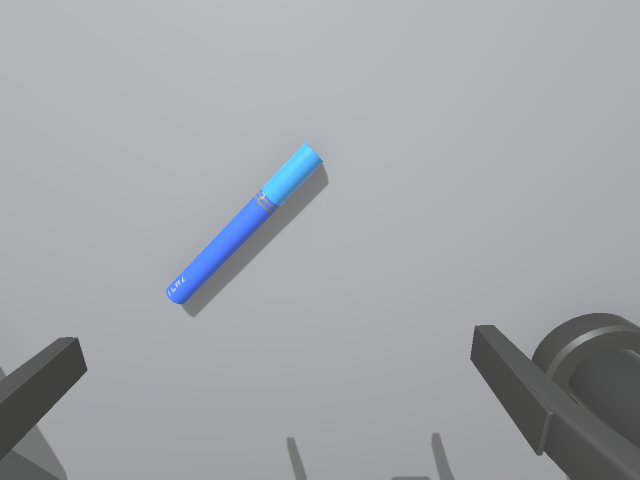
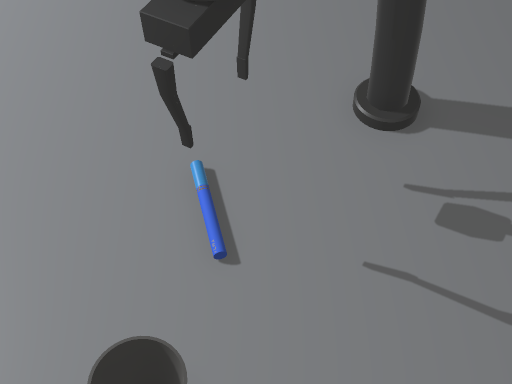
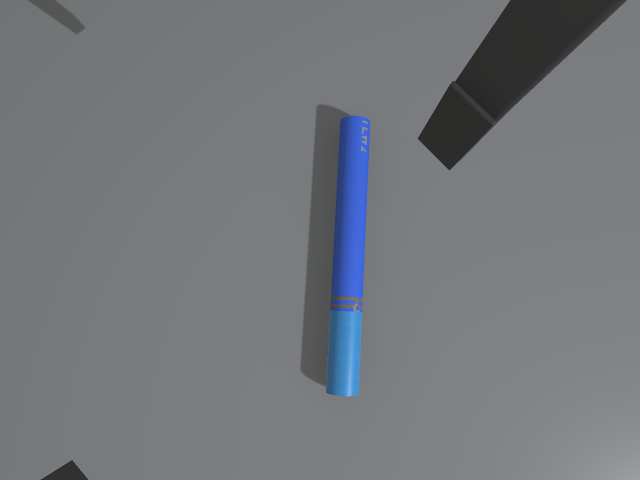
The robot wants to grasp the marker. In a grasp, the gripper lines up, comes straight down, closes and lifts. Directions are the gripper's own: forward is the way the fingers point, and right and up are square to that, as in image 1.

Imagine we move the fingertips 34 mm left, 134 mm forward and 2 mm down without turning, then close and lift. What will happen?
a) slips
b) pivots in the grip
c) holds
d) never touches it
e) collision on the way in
c

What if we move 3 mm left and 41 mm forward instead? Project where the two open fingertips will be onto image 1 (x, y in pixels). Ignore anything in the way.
(144, 288) and (416, 280)

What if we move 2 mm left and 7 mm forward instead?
(91, 338) and (452, 328)

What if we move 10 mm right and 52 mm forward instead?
(187, 275) and (438, 268)

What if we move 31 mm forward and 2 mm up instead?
(139, 294) and (433, 286)
